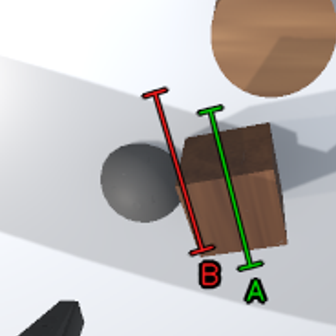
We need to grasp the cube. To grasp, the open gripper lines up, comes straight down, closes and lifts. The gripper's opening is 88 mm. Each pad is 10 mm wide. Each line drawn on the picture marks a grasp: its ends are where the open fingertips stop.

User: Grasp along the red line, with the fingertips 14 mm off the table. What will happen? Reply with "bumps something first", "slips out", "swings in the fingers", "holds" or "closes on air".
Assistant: holds
